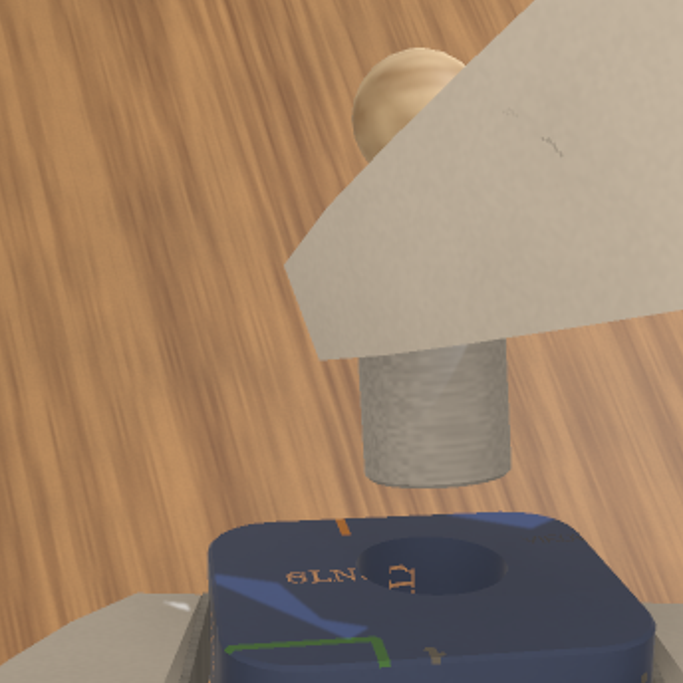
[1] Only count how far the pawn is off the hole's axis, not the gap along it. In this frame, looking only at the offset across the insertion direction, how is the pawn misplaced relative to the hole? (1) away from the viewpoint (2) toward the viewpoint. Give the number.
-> 2

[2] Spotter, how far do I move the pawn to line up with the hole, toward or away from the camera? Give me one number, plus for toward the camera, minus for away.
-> -2 mm

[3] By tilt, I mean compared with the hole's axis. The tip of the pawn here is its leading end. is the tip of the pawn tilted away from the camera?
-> no

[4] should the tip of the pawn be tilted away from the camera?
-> yes

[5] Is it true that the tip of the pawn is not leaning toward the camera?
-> No

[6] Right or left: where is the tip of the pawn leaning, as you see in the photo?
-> right

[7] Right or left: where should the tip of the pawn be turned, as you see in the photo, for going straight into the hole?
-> left
